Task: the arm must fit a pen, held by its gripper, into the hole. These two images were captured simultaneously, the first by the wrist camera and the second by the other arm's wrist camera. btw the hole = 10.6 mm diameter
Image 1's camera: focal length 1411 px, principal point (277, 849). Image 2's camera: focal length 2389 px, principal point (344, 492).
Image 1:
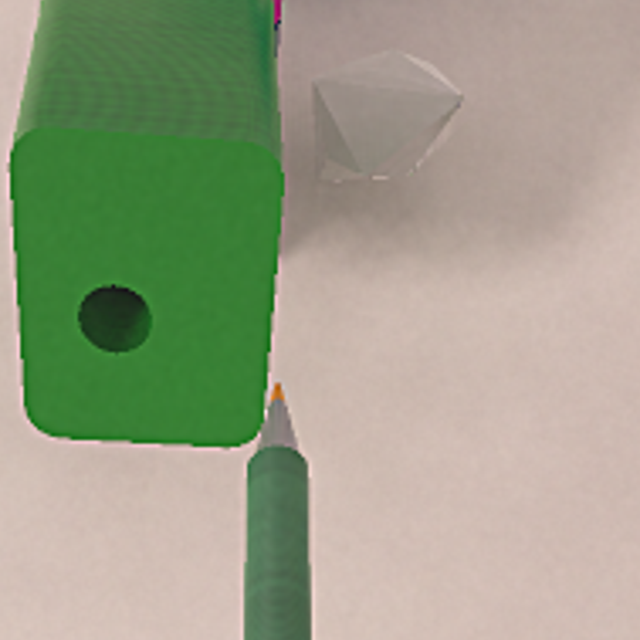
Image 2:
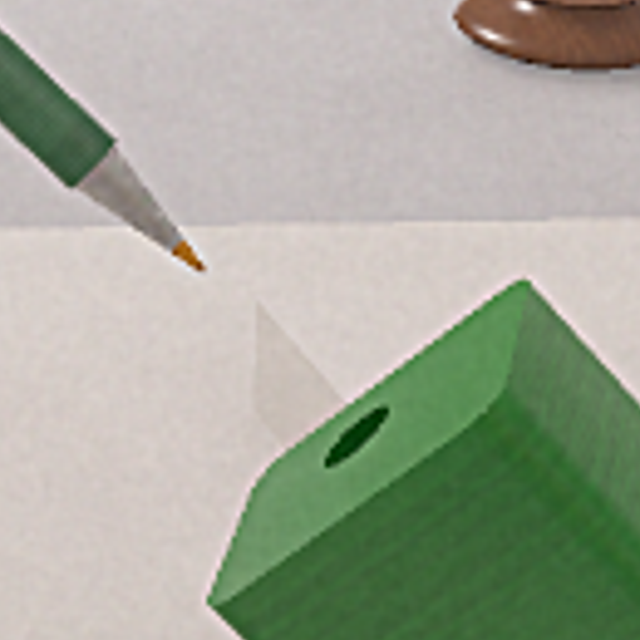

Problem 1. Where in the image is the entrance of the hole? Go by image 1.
(115, 319)

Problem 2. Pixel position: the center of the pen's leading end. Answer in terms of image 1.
(277, 385)

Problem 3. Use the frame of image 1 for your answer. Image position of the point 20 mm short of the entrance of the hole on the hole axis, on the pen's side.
(108, 398)

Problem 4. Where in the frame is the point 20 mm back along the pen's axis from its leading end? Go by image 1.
(277, 491)

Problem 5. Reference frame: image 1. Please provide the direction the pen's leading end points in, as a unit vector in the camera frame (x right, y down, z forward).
[0.00, -0.81, 0.58]

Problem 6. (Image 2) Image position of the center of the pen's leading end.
(203, 270)

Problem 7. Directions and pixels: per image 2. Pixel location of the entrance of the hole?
(356, 436)

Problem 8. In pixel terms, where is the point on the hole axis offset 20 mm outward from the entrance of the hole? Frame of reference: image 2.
(245, 319)

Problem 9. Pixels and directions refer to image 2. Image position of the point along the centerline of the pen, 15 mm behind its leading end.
(102, 174)

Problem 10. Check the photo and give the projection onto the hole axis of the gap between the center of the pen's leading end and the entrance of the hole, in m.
0.0317

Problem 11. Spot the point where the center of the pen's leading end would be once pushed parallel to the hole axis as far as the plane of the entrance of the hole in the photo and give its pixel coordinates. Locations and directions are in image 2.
(397, 474)

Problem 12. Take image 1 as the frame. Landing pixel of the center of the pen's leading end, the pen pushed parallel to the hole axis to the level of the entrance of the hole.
(271, 257)

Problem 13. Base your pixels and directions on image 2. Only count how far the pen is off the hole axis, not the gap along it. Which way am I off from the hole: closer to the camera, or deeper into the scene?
Closer to the camera.

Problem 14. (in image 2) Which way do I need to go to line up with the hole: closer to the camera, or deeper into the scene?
Deeper into the scene.

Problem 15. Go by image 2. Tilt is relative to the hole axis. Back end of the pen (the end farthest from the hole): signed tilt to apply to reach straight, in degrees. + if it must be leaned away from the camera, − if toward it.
-3°

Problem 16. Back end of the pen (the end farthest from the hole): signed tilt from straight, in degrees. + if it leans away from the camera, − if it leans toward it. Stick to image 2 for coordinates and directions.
3°

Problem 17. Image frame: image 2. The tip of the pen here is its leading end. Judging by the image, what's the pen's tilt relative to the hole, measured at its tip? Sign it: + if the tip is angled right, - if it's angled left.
3°
